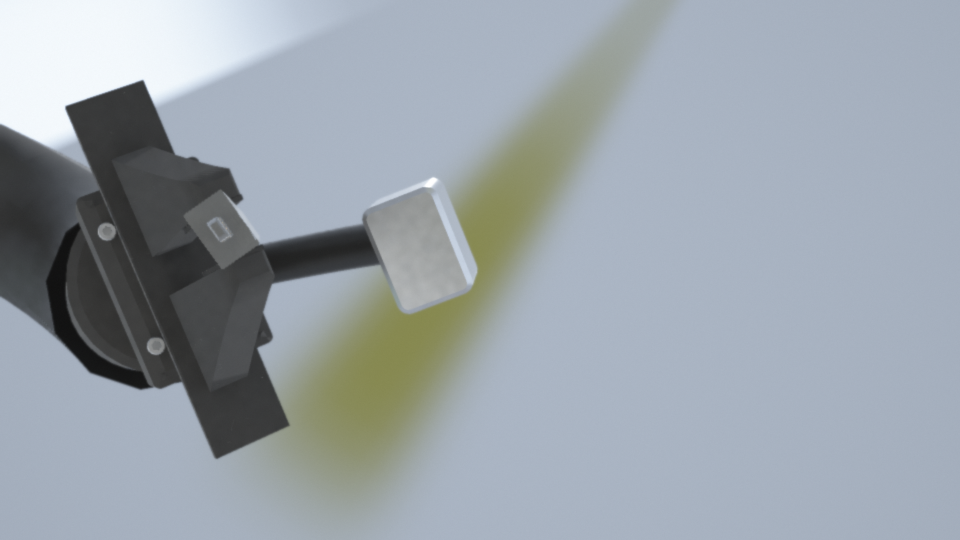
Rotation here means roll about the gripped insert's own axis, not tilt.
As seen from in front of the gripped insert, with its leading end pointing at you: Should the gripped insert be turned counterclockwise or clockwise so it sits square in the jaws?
clockwise
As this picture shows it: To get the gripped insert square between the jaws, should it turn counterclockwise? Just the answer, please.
no
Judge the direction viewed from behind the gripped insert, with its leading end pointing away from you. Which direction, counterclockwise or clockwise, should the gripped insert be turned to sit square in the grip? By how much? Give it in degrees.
counterclockwise, 13 degrees
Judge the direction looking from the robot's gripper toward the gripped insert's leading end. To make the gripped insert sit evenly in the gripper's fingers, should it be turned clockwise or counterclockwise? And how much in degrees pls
counterclockwise, 13 degrees
